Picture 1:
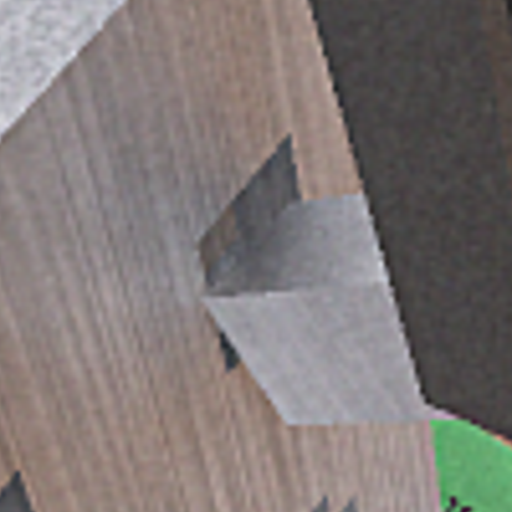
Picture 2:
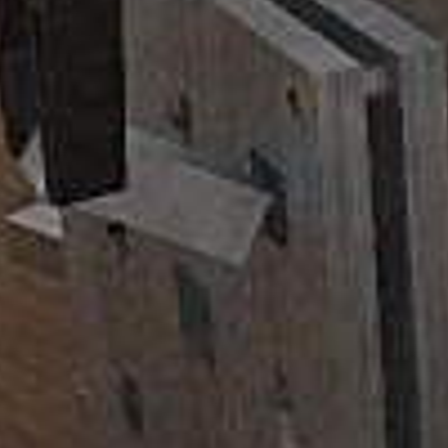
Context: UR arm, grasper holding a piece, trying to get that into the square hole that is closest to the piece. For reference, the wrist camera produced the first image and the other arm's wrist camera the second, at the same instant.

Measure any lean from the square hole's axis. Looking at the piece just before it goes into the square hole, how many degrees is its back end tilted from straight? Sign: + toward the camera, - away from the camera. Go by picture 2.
+12°
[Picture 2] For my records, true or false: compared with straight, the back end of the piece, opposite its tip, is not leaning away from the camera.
True
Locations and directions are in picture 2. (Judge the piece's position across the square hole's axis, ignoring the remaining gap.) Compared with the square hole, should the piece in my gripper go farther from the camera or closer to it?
It should go closer to the camera.
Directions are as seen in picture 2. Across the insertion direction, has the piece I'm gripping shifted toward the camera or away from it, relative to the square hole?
It has shifted away from the camera.
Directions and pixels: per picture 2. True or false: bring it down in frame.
False
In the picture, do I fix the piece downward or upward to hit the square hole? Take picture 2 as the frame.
Fix it upward in the picture.
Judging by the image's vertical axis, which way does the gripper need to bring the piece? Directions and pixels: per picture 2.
Up
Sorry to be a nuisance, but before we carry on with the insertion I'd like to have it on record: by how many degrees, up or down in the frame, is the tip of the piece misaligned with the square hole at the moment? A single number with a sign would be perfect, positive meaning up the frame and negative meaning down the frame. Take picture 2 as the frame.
-29°
